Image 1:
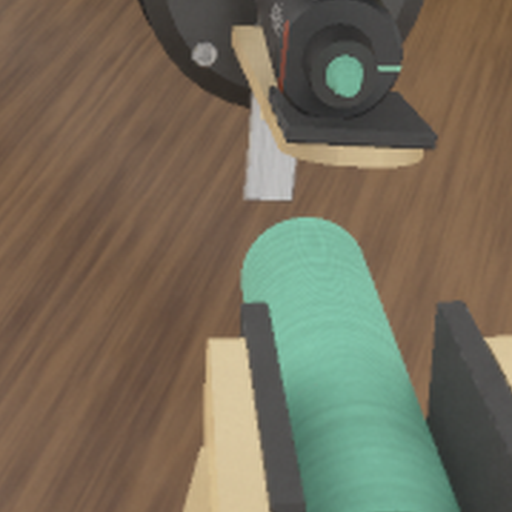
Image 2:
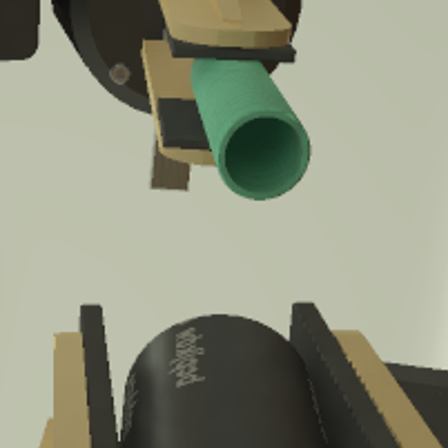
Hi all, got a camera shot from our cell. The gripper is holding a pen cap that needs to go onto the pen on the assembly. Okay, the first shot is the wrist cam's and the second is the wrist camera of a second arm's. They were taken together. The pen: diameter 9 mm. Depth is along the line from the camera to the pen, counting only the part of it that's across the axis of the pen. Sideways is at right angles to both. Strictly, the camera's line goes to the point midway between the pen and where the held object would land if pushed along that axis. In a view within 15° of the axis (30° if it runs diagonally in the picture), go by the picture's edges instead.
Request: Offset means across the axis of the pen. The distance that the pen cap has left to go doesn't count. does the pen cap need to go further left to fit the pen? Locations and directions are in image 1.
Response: no
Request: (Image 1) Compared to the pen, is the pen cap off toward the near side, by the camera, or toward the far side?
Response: Toward the far side, 3.3 mm.
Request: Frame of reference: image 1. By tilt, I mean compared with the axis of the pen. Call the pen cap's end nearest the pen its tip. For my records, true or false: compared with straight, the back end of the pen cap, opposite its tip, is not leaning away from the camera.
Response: True
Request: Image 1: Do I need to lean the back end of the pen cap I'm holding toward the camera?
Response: No.
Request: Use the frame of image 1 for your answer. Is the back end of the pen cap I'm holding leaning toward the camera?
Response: Yes.
